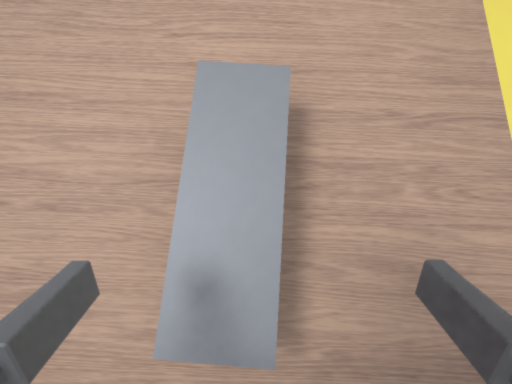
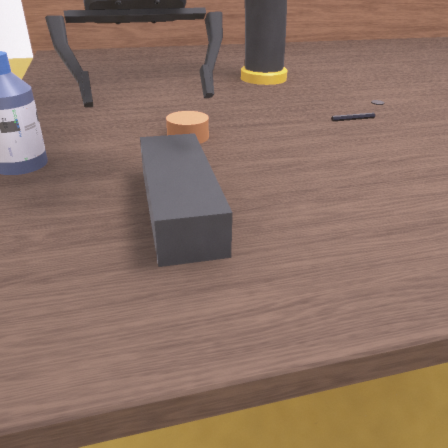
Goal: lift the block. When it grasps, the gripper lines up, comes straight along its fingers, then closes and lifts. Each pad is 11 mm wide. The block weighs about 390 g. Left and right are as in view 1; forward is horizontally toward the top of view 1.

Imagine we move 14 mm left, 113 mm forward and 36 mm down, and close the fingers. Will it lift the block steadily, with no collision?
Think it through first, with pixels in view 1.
Open fingertips: (141, 60) and (322, 59)
Their height above the table: 59 mm
Way in: clear.
Between the pads: nothing. They close 16 mm short of it.
Answer: No.

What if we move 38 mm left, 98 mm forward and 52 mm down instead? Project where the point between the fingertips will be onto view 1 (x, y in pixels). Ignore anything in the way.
(194, 100)

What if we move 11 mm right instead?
(292, 277)

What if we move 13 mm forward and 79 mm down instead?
(257, 243)

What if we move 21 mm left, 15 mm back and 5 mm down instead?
(190, 324)
